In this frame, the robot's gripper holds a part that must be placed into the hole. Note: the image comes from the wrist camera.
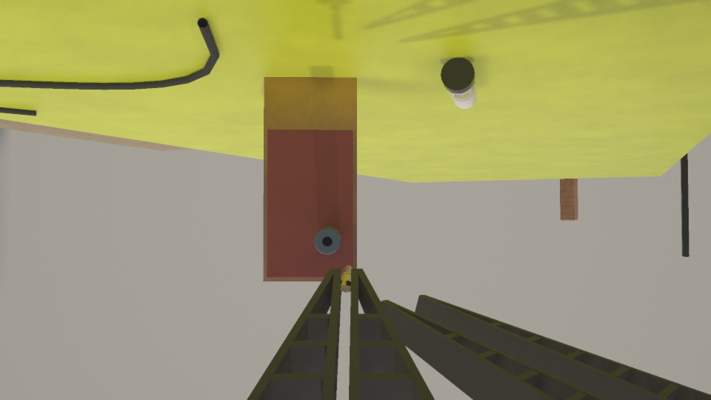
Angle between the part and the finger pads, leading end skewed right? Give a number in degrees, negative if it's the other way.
0

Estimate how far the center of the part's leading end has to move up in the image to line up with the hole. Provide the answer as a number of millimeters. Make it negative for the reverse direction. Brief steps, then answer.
Leading end at x=348, y=269, hole at x=327, y=241
Gap along the axis ≈ 44.5 mm
Pushed straight in, it lands at x=346, y=260
Its miss has a component of 18.6 px down in the image
Scale that way ≈ 2.16 px/mm
Offset = 18.6 / 2.16 = 8.6 mm
=> 8.6

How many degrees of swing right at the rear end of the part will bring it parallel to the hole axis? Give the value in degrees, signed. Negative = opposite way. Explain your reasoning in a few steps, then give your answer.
Leading end at x=348, y=269
50 mm back along its center line: x=345, y=286
If it were straight, that would be at x=350, y=286
The difference has a component of 4.5 px left
At about 3.41 px/mm, that's 4.5 / 3.41 = 1.3 mm
Its rear end leans asin(1.3 / 50) = 1° that way, so its leading end points right
=> 1

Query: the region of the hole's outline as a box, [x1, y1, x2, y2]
[322, 236, 332, 246]

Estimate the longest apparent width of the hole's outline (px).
10

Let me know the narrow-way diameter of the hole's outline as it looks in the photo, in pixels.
10

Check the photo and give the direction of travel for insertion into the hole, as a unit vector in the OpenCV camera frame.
[-0.03, 0.03, 1.00]
